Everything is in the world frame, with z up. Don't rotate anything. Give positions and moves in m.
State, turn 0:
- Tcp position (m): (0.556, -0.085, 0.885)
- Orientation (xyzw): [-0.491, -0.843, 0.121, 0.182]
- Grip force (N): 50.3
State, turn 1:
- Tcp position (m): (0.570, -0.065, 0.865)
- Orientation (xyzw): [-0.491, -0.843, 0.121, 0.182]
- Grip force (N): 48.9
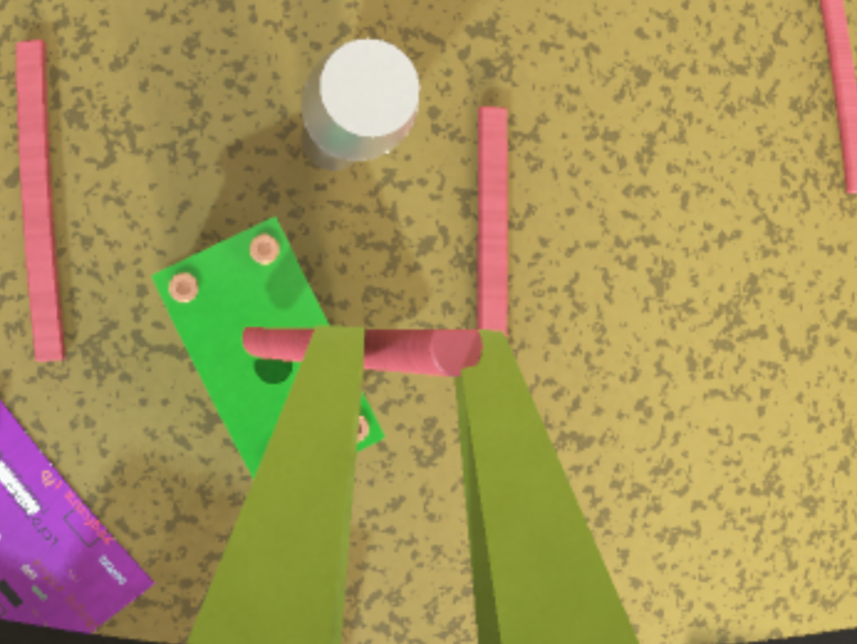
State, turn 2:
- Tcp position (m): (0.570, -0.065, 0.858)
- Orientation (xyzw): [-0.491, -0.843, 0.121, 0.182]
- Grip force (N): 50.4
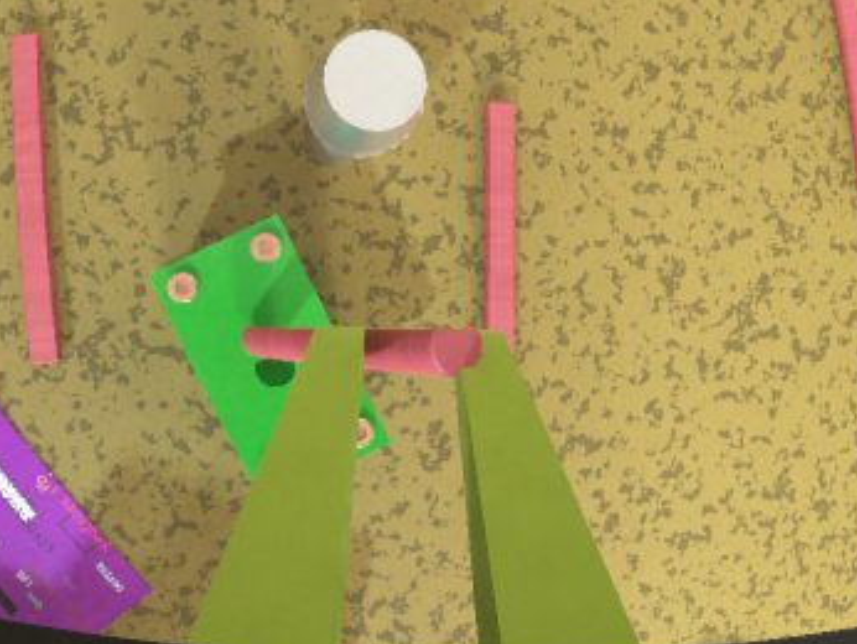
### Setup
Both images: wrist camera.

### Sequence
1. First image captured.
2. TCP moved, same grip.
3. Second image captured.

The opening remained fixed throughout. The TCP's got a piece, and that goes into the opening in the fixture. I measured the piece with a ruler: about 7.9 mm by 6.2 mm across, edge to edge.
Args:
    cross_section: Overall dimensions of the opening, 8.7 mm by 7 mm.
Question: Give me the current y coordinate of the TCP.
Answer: -0.065
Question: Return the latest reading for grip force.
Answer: 50.4 N
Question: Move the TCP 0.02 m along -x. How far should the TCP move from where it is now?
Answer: (-0.020, 0.000, 0.000)
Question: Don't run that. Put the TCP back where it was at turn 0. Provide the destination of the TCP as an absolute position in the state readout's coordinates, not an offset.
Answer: (0.556, -0.085, 0.885)
